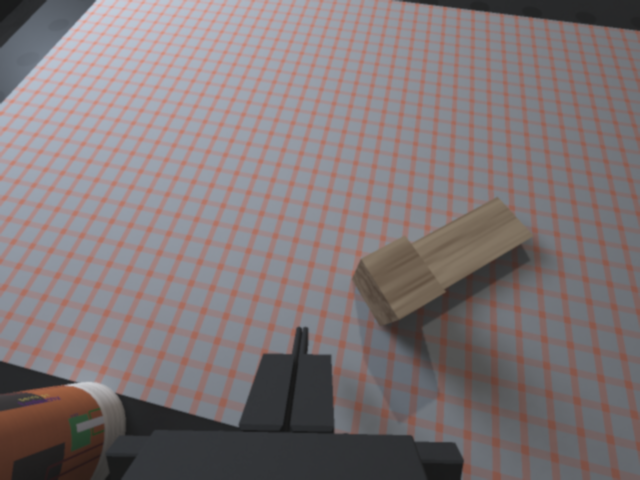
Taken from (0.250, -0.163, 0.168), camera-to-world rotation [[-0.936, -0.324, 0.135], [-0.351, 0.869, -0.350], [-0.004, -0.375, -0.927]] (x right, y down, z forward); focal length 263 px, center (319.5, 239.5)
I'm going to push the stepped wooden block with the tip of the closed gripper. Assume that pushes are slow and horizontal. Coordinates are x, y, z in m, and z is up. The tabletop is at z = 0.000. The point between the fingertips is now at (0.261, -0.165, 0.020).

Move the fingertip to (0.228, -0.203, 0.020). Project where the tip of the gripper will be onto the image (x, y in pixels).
(382, 289)

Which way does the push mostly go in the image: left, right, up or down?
right

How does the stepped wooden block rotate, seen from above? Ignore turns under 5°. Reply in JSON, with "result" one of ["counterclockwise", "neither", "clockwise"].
{"result": "neither"}
